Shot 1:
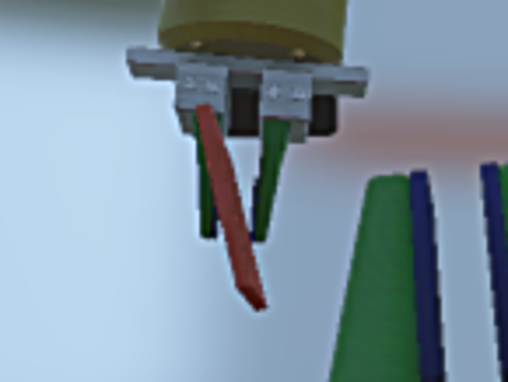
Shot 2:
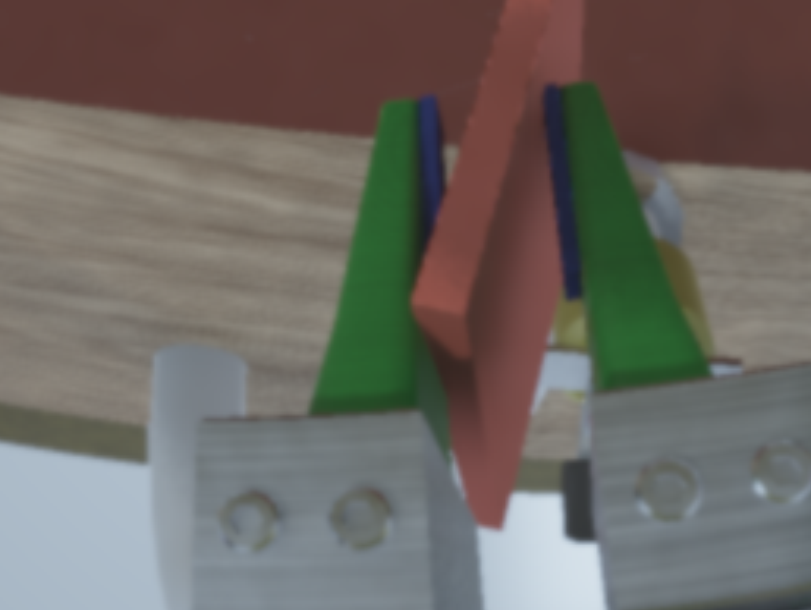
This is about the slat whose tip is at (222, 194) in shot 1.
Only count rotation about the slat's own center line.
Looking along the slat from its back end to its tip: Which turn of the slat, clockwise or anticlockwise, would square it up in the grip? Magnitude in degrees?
anticlockwise, 18 degrees
